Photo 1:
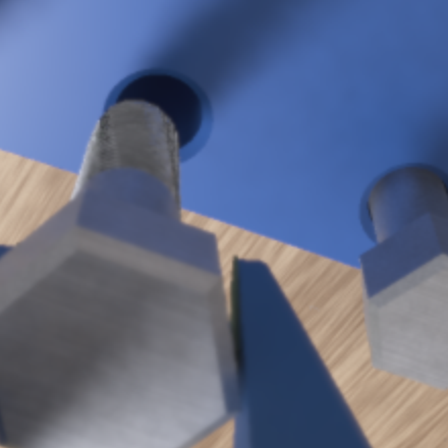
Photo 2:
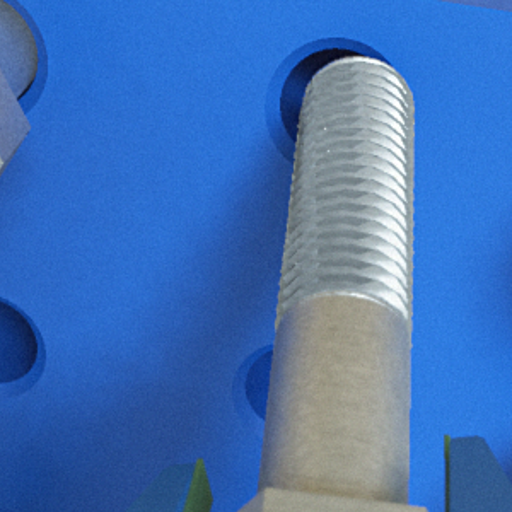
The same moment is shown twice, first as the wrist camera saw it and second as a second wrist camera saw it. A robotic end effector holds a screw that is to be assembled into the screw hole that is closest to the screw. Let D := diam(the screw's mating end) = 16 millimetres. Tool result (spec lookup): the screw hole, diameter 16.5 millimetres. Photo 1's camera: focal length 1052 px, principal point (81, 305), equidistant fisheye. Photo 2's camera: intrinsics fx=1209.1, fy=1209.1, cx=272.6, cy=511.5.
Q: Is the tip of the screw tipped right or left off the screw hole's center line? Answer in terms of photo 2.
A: Left
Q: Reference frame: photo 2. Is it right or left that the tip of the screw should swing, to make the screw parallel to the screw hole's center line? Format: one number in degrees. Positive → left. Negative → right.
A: -3.2
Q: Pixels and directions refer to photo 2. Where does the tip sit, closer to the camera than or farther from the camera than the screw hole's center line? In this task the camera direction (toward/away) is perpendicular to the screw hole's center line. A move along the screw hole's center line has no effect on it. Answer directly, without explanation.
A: Closer
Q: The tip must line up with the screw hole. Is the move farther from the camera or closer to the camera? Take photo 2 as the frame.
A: Farther
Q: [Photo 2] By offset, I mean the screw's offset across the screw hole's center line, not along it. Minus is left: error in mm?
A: 3.0 mm
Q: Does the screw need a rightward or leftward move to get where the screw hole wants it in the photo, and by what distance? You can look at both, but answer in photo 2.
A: Leftward, 3.0 mm
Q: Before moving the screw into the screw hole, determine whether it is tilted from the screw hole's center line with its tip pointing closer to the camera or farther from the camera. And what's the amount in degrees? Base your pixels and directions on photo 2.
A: 14.1° closer
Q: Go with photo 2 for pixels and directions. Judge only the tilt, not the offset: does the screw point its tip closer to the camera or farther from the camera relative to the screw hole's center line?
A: Closer
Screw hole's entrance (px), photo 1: (157, 119)
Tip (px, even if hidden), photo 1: (134, 142)
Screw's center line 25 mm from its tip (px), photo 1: (130, 178)
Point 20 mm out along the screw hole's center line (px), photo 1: (152, 171)
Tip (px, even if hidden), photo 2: (357, 105)
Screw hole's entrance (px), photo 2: (335, 110)
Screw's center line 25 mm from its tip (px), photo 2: (350, 217)
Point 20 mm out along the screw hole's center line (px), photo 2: (325, 160)
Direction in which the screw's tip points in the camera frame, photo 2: [0.08, -0.77, 0.63]
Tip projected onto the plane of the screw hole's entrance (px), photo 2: (359, 92)
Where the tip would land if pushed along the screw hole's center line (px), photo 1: (136, 127)
